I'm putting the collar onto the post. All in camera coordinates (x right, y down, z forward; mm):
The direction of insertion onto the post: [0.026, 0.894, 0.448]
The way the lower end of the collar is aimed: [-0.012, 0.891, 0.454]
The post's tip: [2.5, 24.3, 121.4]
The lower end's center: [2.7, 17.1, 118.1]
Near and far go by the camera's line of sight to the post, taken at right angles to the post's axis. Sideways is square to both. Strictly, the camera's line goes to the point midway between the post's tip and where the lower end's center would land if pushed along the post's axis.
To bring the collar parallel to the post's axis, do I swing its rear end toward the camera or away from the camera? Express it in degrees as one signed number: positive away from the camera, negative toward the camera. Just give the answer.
0

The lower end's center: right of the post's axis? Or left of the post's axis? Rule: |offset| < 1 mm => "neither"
neither

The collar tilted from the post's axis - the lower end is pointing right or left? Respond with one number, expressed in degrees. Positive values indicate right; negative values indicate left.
-2
